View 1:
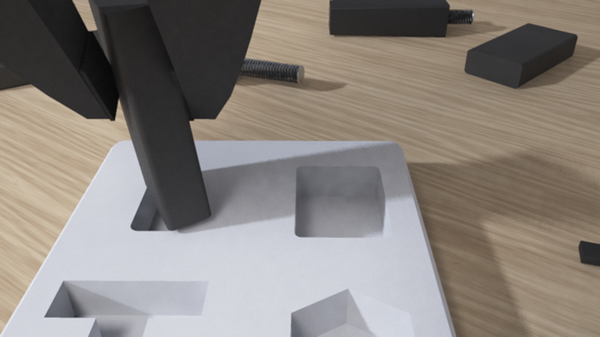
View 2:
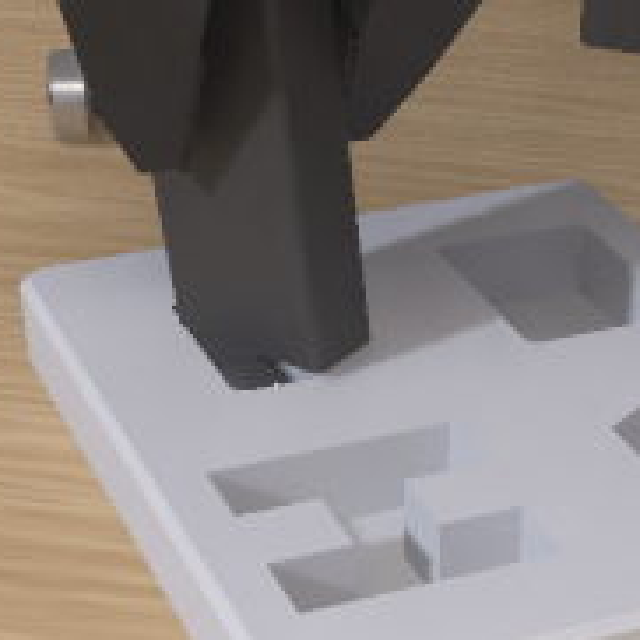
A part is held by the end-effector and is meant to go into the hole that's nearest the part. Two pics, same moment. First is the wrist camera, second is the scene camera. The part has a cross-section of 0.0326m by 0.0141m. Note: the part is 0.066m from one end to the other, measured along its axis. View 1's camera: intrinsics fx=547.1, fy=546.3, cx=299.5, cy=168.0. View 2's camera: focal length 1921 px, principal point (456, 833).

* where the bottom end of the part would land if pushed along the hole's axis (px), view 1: (177, 202)
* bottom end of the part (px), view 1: (176, 198)
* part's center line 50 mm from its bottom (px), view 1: (136, 53)
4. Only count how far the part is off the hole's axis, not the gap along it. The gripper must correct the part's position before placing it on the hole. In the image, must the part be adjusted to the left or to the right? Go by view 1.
To the left
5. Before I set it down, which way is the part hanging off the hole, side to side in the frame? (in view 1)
Right
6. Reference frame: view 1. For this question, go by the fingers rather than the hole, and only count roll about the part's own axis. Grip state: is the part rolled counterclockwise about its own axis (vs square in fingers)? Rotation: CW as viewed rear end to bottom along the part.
yes
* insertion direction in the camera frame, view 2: [-0.02, 0.75, 0.66]
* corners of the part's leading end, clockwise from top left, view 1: (144, 182), (183, 169), (213, 216), (169, 232)
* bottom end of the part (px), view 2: (273, 330)
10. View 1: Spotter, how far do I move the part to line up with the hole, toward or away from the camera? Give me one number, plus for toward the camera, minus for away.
-3.5 mm
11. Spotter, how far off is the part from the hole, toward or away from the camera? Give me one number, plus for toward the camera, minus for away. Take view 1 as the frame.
+3.5 mm
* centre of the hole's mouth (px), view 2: (246, 337)
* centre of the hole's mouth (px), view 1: (166, 198)
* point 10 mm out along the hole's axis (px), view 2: (242, 281)
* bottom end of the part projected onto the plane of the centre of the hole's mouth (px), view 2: (274, 339)
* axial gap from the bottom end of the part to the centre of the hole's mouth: 1.7 mm
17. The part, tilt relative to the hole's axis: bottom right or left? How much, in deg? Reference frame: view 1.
right, 5°
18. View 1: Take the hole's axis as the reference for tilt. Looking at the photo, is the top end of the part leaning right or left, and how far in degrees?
Left, 5°
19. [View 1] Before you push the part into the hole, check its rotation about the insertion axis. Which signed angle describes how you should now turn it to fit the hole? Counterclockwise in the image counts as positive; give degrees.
-28°
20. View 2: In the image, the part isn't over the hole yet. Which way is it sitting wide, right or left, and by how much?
Right, 4.6 mm
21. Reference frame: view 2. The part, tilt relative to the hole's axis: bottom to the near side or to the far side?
far side
